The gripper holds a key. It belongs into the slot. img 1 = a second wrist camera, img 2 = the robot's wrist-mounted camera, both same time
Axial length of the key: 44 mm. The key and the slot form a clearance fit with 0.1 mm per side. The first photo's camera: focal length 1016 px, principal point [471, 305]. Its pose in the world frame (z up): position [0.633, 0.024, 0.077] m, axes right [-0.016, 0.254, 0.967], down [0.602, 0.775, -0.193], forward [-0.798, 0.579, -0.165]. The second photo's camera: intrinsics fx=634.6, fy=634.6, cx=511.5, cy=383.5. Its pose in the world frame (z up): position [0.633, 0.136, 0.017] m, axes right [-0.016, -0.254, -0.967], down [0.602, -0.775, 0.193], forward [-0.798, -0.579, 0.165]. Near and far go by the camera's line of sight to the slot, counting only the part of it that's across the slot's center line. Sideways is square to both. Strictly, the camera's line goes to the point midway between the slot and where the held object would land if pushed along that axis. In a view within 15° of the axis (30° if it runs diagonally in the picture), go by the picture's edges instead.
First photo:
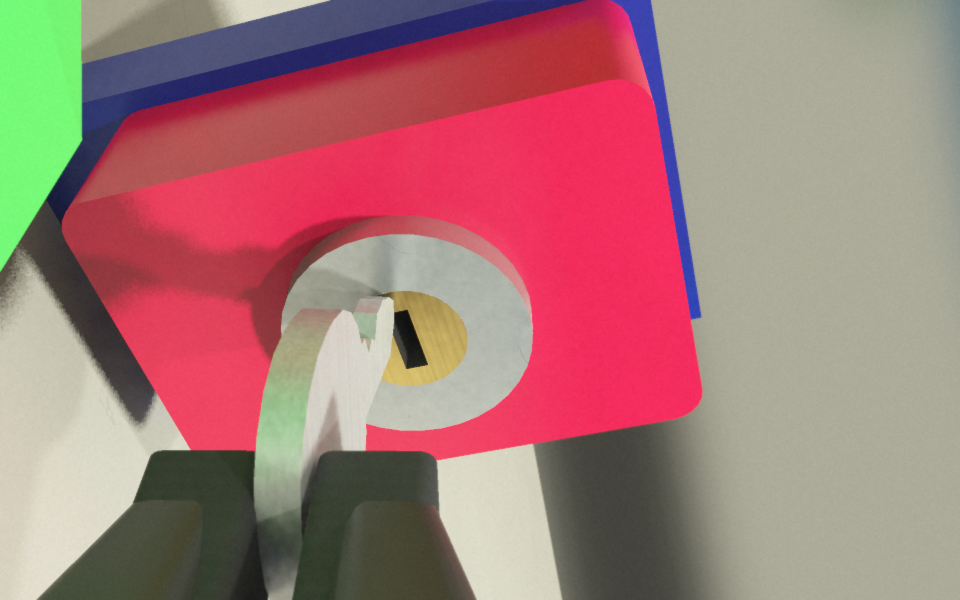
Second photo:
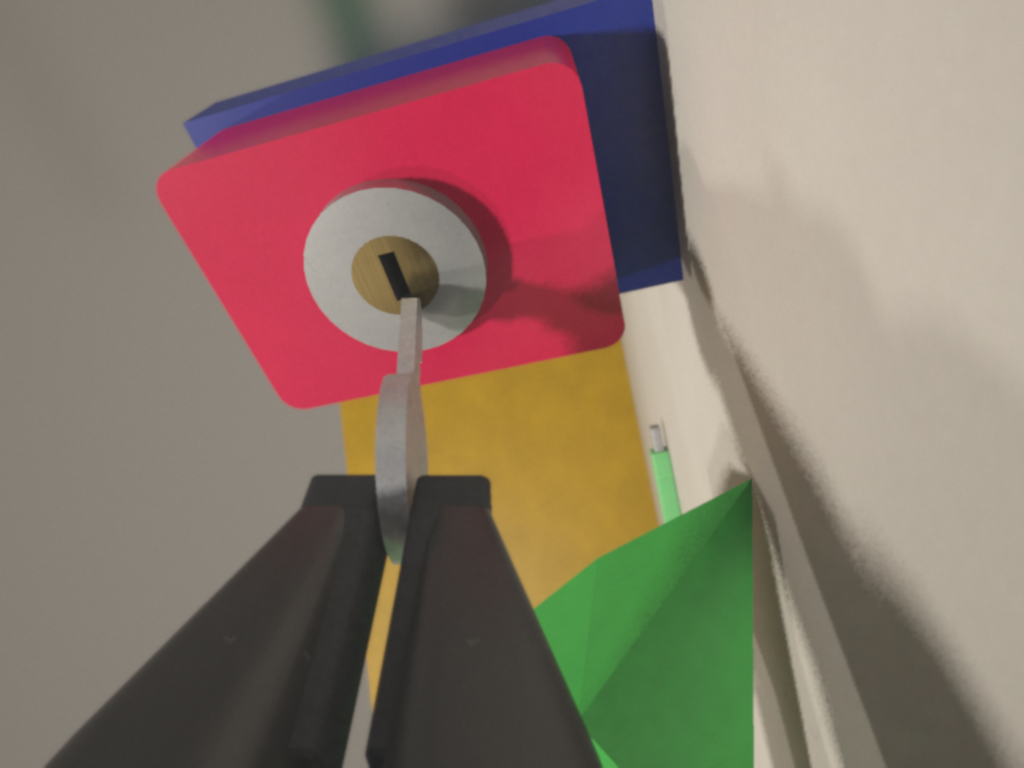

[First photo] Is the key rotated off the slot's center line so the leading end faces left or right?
right

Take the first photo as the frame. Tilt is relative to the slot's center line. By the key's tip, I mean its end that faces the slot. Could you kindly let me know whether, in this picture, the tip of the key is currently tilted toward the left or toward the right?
The tip is tilted toward the right.
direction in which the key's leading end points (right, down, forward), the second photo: [-0.06, -0.78, 0.63]

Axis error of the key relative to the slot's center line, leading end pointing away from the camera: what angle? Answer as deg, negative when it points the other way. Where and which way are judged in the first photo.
13

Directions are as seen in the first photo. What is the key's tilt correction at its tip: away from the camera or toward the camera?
The tip needs 13° toward the camera.
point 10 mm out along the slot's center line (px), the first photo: [400, 397]
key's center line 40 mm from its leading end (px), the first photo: [293, 511]
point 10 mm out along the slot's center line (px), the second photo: [384, 307]

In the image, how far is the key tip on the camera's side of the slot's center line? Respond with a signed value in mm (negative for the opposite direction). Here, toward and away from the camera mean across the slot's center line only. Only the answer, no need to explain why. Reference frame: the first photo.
4.4

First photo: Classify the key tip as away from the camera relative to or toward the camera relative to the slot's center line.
toward

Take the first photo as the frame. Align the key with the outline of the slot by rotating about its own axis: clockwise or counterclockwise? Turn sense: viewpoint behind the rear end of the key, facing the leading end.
counterclockwise

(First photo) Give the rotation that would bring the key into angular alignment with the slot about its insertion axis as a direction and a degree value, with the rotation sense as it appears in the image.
anticlockwise 14 deg
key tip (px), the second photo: [413, 304]
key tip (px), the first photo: [383, 310]
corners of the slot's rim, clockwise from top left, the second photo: [377, 255], [393, 251], [412, 297], [396, 301]
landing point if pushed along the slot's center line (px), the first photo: [383, 307]
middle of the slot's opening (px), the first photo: [407, 339]
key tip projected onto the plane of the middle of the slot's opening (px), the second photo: [413, 302]
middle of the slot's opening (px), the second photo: [395, 276]
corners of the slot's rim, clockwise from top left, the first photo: [384, 313], [407, 309], [428, 364], [406, 369]
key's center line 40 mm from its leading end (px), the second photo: [402, 523]
